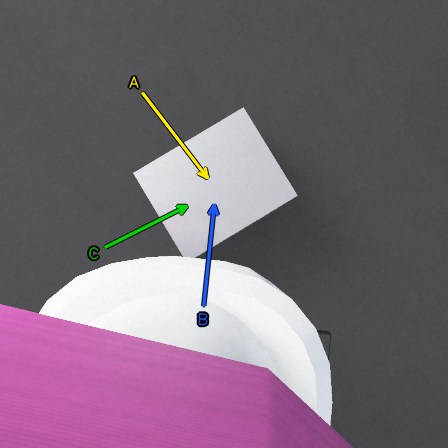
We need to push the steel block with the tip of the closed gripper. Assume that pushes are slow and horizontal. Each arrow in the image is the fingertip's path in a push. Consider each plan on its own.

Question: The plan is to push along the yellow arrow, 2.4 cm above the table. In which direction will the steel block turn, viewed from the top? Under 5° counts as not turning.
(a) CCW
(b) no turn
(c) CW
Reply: b

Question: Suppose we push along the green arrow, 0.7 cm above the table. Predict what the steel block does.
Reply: It slides along with almost no turn.
